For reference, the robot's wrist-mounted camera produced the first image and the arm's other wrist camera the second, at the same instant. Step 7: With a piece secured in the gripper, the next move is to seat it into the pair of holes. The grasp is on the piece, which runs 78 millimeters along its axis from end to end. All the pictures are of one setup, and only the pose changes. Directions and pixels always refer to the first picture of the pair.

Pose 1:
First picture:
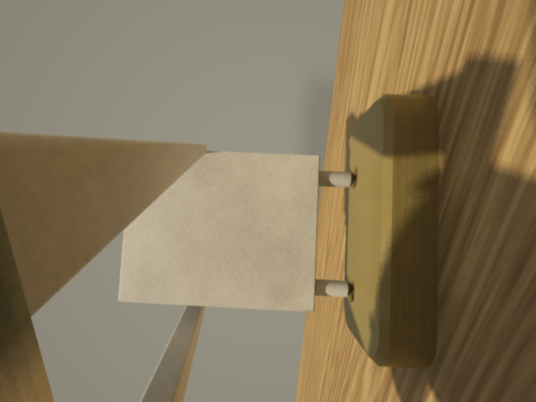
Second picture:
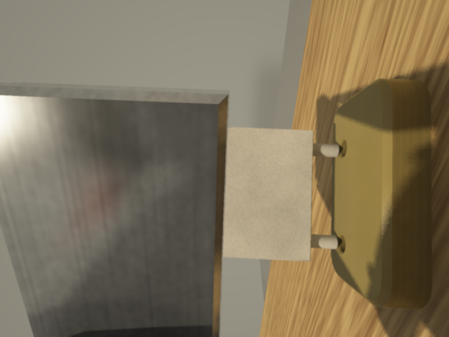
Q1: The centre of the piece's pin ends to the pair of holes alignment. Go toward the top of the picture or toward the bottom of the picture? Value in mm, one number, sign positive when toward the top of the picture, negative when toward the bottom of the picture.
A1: 0.3
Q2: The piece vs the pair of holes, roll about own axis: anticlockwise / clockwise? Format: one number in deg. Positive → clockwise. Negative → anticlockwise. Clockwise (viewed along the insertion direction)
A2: -0.4
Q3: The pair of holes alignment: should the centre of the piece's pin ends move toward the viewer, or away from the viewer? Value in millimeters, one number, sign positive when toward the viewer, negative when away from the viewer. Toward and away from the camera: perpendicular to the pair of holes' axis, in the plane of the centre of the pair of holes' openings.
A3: 4.4
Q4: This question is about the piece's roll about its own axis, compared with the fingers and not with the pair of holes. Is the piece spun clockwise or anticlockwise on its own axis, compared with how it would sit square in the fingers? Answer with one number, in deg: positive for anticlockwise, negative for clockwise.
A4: 24.0
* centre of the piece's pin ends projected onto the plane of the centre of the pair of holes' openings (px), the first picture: (349, 233)

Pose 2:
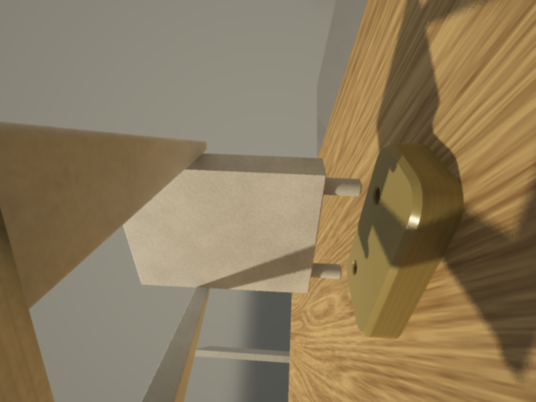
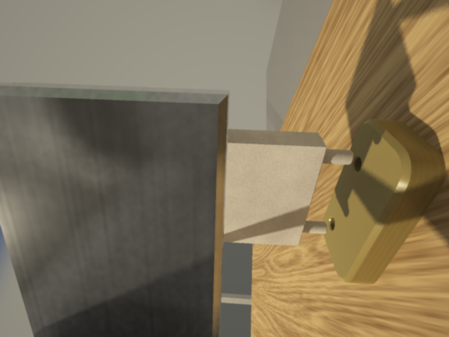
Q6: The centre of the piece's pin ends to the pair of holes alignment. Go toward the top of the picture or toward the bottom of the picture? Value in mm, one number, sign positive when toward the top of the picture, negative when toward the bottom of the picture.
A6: 0.2
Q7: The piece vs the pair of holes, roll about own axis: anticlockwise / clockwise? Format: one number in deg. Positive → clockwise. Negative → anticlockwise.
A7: -0.8
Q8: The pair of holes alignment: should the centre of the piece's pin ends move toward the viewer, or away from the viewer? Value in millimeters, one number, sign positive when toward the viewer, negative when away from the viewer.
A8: -18.6
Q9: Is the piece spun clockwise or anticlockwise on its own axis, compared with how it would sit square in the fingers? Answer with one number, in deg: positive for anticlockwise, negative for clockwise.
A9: -14.8
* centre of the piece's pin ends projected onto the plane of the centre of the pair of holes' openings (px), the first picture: (380, 235)

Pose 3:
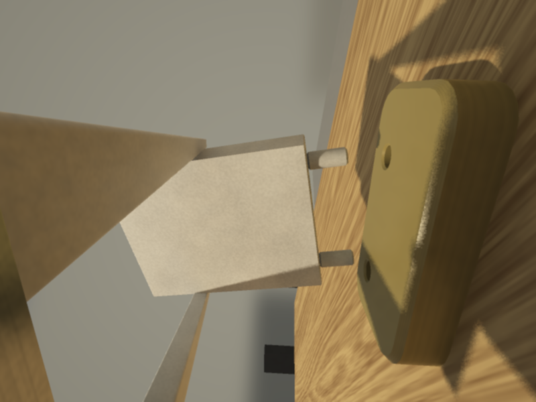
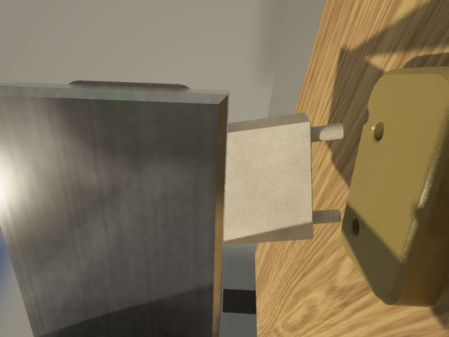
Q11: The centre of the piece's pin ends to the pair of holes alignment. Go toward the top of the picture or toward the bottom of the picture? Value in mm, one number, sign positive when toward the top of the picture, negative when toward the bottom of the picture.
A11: -1.8
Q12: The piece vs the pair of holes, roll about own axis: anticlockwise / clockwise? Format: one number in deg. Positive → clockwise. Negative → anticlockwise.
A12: 8.2
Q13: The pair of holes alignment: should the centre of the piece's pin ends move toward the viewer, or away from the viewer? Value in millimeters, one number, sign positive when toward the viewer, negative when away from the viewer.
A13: 5.2
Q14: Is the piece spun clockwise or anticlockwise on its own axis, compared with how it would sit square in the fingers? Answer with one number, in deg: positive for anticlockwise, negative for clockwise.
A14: -8.6
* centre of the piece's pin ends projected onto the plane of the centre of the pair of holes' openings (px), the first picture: (370, 211)
